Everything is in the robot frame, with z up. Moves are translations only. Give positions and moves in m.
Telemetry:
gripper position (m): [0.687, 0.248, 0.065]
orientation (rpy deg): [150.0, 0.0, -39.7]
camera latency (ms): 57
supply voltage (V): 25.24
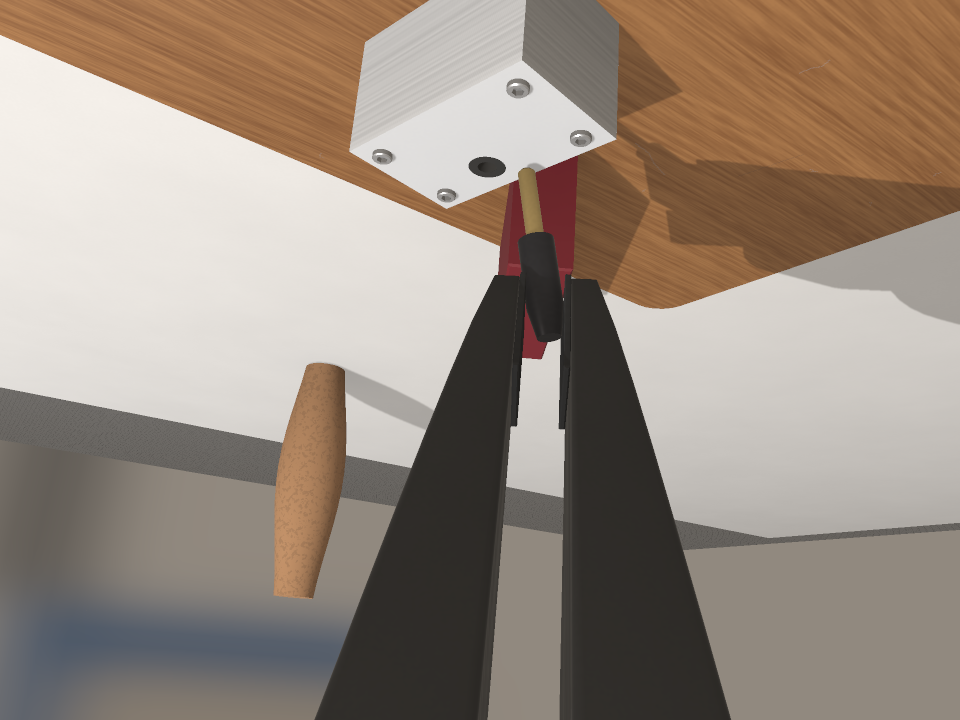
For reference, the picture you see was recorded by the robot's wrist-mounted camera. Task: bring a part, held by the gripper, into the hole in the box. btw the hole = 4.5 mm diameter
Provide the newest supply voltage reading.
25.24 V
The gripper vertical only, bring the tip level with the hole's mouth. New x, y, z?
[0.687, 0.248, 0.063]
